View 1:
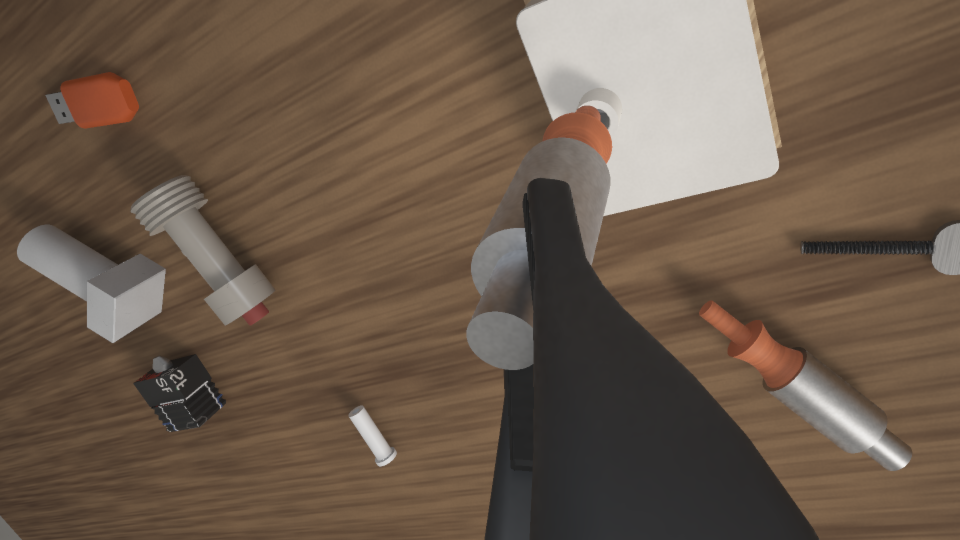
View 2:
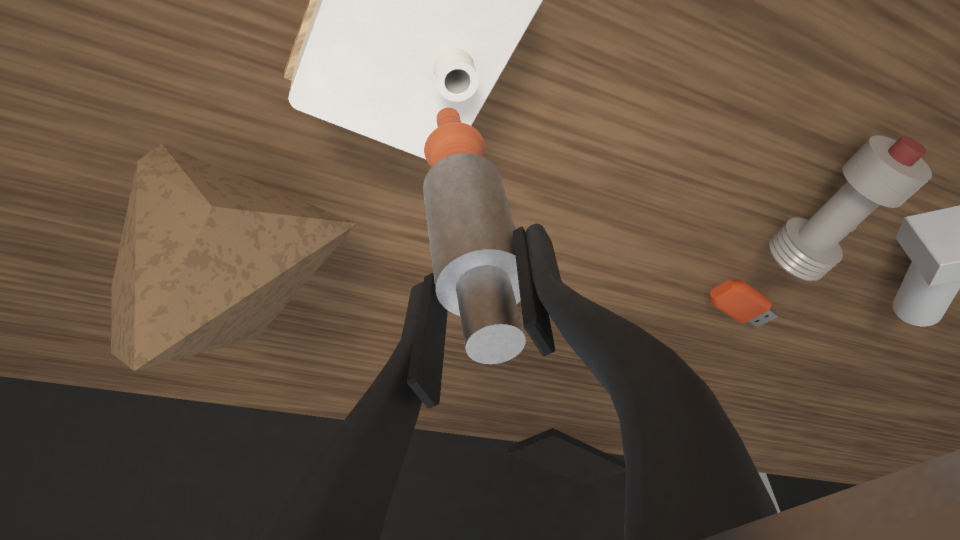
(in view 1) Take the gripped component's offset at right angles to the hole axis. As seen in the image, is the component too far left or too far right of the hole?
Too far left
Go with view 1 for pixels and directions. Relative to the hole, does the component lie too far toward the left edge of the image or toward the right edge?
It lies too far toward the left edge.
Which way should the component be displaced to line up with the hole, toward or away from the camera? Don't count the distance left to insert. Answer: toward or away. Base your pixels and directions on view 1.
away
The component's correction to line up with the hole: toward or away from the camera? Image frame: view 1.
Away
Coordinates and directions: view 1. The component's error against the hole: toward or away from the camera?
Toward
